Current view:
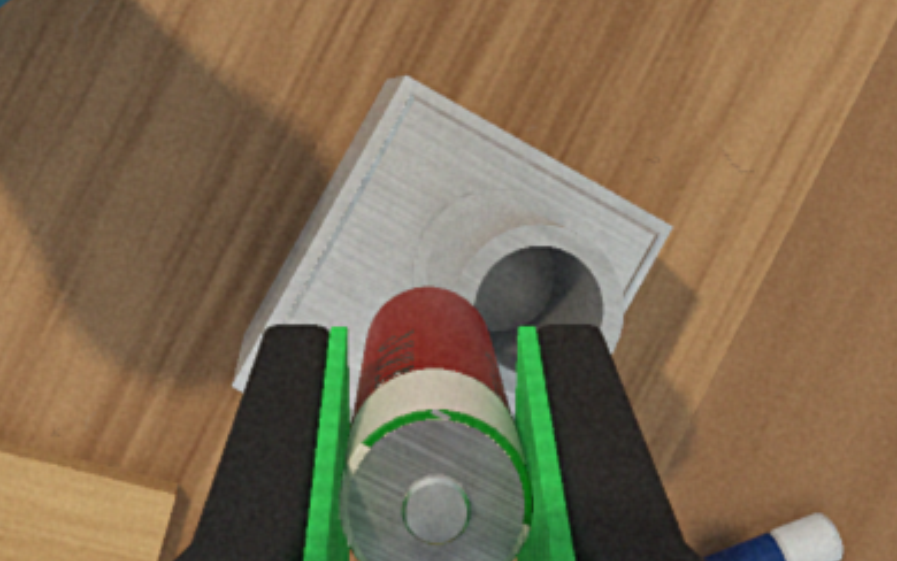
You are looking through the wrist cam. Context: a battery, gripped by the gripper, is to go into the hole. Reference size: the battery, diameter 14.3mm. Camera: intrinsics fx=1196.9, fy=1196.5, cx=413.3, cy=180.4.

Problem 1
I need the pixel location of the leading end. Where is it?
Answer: (427, 347)
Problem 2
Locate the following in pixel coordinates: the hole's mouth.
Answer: (538, 311)
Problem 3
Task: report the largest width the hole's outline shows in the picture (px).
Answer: 132
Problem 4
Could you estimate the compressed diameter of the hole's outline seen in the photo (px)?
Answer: 128
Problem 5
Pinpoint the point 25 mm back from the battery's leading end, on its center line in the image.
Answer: (431, 409)
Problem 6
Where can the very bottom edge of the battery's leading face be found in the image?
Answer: (427, 408)
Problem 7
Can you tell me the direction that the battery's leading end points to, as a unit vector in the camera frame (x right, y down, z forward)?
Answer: [0.00, -0.09, 1.00]
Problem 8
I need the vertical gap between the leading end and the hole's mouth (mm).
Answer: 12
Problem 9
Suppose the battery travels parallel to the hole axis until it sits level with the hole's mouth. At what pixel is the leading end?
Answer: (417, 328)
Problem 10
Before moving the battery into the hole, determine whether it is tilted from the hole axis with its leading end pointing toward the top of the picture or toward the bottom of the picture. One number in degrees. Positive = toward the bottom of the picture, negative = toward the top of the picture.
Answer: -1
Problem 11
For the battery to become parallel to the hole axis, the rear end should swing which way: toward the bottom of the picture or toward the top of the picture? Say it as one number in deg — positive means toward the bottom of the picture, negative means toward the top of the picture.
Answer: -1
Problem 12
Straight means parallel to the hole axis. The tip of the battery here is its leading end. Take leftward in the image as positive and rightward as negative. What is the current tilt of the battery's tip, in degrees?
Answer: -5°
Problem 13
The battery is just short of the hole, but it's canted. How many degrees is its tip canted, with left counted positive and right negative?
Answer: -5°
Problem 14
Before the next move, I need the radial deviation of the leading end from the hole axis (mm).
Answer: 15
